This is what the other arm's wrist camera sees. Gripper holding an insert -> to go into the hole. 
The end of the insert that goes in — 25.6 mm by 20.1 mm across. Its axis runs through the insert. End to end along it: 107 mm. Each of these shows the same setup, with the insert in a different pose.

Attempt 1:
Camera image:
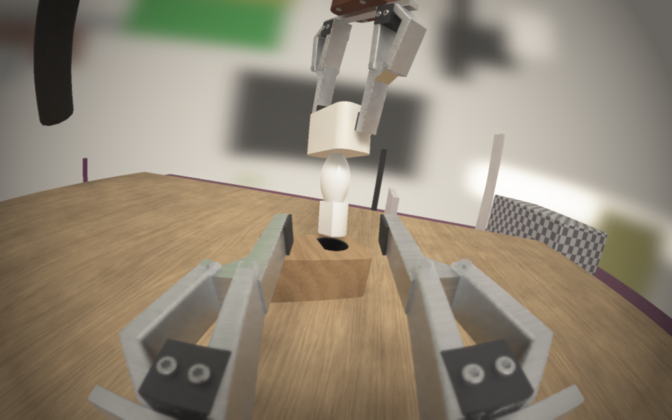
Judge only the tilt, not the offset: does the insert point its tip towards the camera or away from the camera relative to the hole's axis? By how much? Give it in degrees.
towards, 11°

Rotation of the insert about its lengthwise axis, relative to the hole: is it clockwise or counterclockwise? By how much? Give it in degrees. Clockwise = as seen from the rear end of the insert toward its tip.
counterclockwise, 13°

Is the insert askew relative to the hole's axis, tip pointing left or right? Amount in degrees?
right, 5°

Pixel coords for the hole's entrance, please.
(331, 243)

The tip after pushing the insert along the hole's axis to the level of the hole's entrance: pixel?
(330, 242)

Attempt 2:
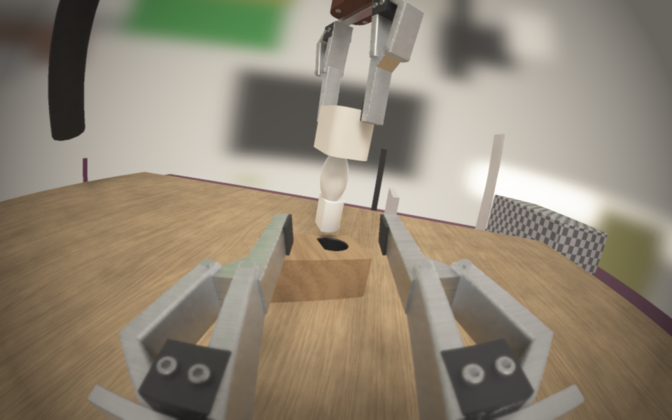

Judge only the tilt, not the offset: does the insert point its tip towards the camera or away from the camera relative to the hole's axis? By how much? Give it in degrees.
away, 5°

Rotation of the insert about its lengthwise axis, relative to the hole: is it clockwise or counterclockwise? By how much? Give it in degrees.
clockwise, 1°

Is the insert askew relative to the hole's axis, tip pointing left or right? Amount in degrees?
left, 2°

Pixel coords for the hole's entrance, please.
(331, 243)

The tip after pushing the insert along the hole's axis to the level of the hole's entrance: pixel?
(324, 235)

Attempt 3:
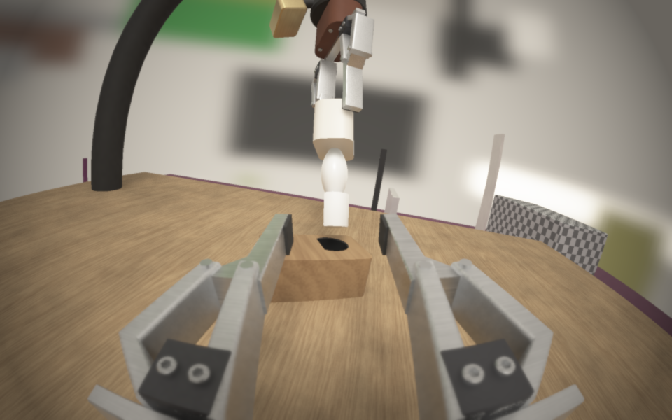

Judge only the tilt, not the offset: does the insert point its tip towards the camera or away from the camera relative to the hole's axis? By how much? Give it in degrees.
towards, 22°

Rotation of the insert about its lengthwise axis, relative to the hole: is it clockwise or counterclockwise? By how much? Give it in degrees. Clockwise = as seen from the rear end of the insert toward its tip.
clockwise, 26°

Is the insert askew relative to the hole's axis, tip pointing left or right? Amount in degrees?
right, 8°

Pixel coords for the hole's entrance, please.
(331, 243)

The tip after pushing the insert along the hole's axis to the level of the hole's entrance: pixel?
(331, 242)

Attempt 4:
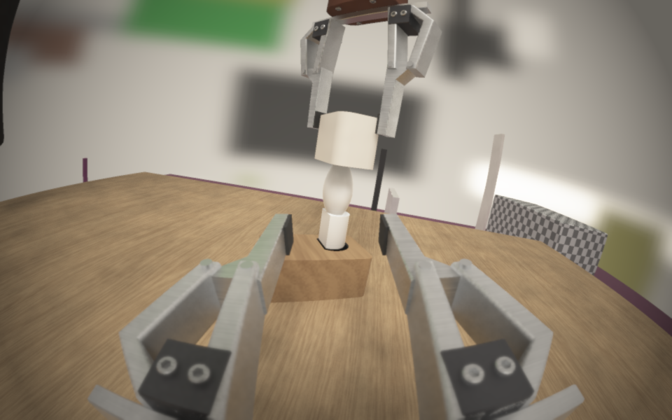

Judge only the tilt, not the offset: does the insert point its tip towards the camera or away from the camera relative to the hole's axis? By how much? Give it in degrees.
0°

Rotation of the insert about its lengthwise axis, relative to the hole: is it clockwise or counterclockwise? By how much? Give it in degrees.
0°

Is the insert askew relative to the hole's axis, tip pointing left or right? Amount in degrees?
0°

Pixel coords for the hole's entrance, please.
(331, 243)

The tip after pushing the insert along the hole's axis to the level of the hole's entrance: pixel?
(329, 243)

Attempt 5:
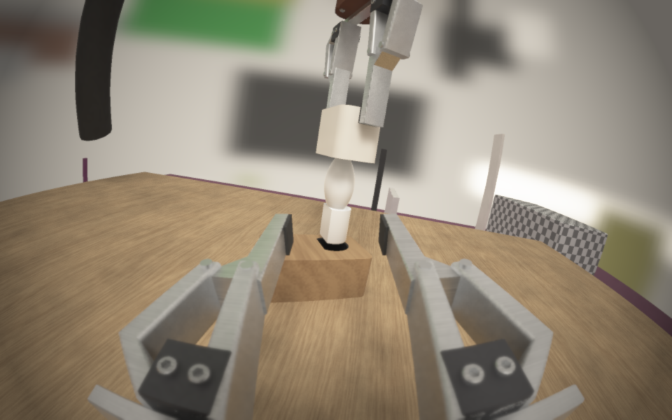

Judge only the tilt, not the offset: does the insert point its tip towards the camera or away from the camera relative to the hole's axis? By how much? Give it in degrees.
0°

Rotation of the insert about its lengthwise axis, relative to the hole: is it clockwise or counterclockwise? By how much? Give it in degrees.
0°

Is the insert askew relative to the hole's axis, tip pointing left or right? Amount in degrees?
0°

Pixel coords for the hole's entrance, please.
(331, 243)

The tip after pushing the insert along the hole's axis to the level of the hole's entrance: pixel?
(330, 243)

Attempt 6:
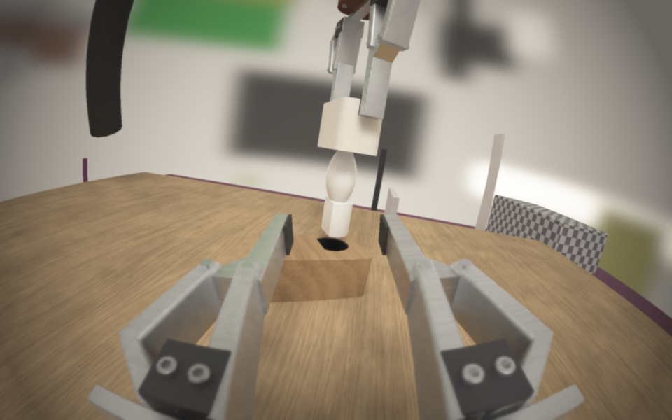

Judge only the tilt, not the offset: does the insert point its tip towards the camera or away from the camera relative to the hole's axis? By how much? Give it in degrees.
0°

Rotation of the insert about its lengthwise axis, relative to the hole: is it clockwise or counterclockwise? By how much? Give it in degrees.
0°

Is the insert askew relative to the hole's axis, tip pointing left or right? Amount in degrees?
0°

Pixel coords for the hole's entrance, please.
(331, 243)

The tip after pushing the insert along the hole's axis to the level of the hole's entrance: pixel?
(331, 243)

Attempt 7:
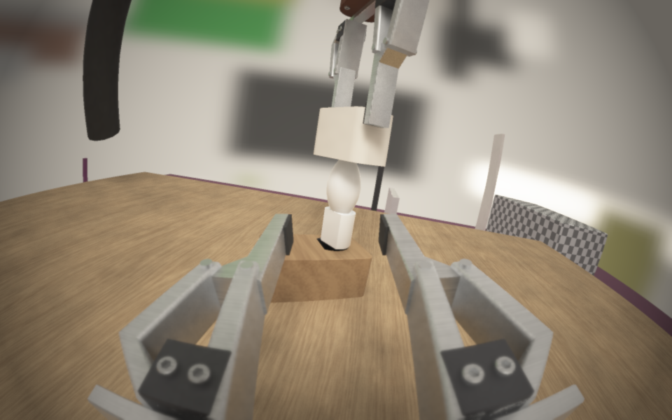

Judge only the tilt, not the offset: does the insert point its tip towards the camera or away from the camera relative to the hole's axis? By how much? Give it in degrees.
0°

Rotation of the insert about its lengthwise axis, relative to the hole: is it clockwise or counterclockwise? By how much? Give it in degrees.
counterclockwise, 18°

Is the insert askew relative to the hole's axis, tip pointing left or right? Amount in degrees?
0°

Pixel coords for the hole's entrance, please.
(331, 243)

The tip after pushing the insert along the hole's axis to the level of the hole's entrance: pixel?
(334, 248)

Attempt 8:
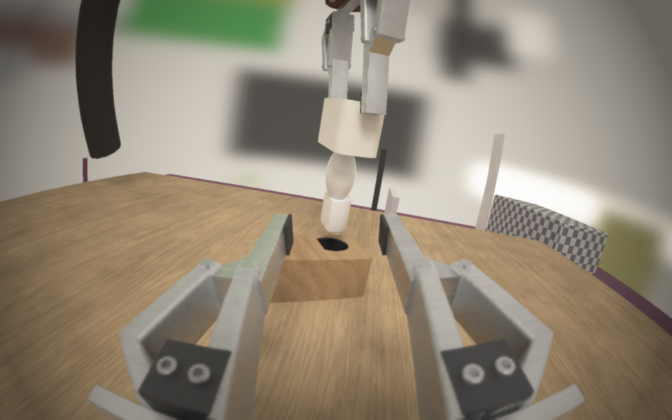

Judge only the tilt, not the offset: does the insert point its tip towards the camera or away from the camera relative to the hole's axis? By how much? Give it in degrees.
away, 8°

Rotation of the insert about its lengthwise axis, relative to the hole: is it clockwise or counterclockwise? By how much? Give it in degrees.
0°

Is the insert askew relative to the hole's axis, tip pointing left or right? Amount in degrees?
left, 1°

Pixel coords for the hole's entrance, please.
(331, 243)

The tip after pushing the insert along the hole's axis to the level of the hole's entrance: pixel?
(329, 239)
